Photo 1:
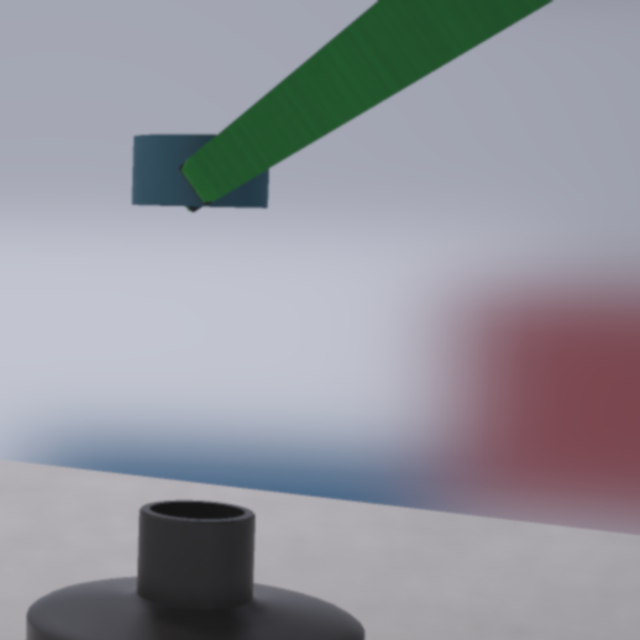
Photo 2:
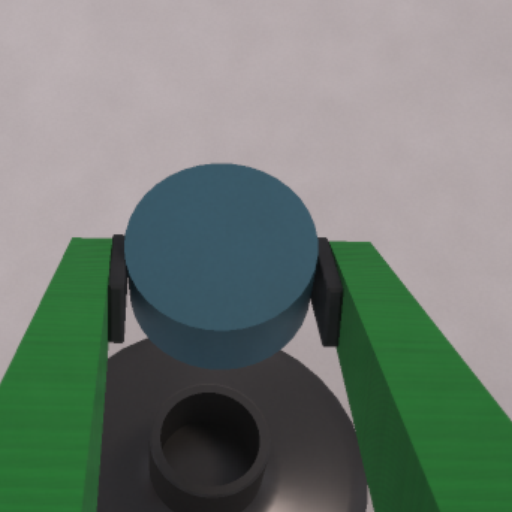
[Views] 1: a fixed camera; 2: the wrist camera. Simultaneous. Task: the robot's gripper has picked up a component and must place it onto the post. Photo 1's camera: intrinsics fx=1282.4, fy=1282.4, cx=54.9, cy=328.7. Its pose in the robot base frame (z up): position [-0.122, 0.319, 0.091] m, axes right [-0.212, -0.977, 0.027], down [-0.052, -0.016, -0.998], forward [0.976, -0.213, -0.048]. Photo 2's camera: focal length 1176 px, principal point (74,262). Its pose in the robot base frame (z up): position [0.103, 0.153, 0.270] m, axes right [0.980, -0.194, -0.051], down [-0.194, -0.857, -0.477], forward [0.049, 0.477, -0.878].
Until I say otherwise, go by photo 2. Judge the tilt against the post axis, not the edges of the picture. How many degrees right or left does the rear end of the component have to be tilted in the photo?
3° right.

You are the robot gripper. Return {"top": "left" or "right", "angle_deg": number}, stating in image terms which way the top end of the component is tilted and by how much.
{"top": "left", "angle_deg": 3}

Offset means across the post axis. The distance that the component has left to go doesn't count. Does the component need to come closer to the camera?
Yes.
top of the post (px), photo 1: (197,510)
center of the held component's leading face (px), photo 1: (199,206)
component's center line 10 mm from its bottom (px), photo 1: (200,158)
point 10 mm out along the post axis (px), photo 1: (198,463)
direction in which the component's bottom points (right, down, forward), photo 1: [-0.02, 1.00, 0.10]
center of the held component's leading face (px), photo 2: (219,287)
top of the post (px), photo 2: (209,438)
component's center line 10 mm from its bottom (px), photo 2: (219,257)
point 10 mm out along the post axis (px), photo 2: (212,421)
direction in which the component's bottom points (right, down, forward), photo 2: [0.10, 0.48, 0.87]
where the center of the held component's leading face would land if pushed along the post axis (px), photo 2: (201,430)
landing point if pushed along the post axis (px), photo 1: (189,511)

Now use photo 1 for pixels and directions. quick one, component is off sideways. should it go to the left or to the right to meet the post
to the right
